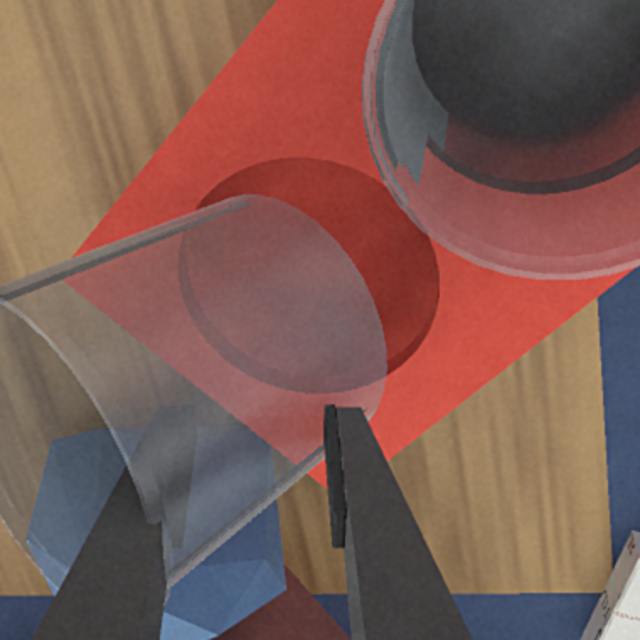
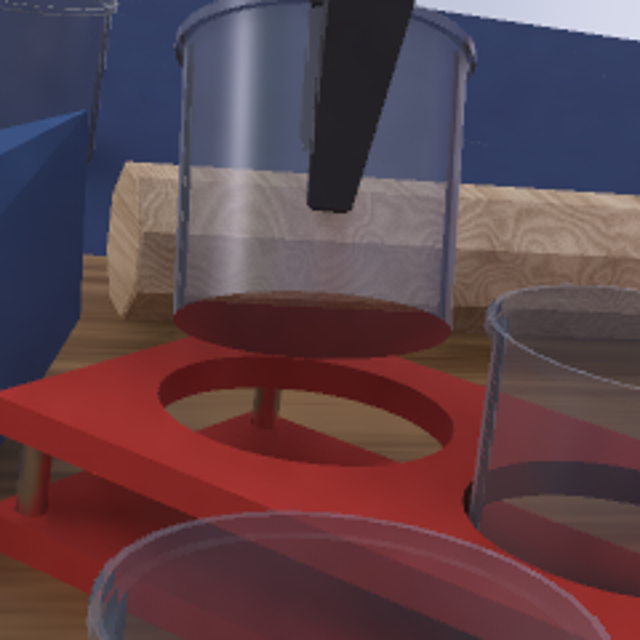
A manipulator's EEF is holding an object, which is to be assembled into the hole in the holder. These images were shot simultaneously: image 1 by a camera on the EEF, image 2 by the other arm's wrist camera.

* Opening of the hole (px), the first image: [305, 283]
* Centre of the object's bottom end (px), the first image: [280, 320]
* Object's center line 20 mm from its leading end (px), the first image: [192, 371]
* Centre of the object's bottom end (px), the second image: [312, 327]
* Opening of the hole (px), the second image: [306, 407]
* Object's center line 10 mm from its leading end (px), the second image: [315, 268]
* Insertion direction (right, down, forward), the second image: [-0.14, 0.95, 0.27]
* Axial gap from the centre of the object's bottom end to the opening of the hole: 12.9 mm
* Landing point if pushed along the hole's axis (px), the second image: [301, 401]
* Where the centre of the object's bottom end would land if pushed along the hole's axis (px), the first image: [293, 285]
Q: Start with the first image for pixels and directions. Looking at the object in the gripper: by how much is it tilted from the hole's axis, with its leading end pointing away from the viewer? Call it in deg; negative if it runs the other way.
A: -12
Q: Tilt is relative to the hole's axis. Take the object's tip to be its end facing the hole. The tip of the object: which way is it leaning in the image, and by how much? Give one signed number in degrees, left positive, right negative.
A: -30°
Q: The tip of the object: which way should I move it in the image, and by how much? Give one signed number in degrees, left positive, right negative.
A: 30°
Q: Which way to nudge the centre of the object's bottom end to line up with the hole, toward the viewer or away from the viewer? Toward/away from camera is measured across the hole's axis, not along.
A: Toward
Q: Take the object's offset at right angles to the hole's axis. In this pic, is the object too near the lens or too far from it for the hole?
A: Too far
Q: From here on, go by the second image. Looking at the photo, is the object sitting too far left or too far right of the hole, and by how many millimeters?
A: Too far left, 1.0 mm
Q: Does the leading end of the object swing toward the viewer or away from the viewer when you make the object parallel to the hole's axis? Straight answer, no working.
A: Away
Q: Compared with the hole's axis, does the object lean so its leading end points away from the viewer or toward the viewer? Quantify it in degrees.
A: 31° toward
